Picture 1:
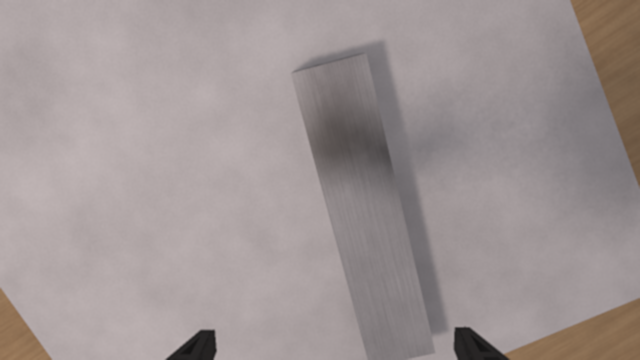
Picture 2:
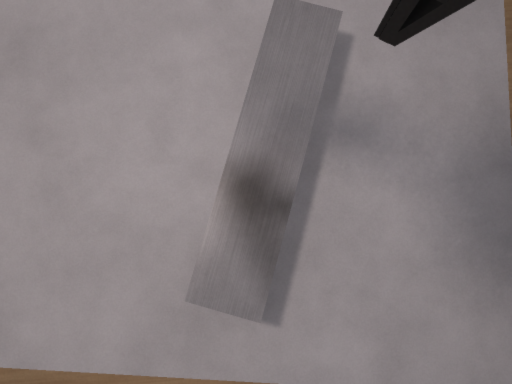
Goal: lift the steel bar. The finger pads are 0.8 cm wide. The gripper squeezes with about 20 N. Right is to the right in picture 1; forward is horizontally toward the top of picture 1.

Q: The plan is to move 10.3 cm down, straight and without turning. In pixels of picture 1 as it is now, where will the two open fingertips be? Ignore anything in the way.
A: (260, 227) and (407, 224)

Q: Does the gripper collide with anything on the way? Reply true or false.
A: false

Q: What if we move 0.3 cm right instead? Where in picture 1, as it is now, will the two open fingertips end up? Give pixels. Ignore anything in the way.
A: (225, 340) and (463, 338)
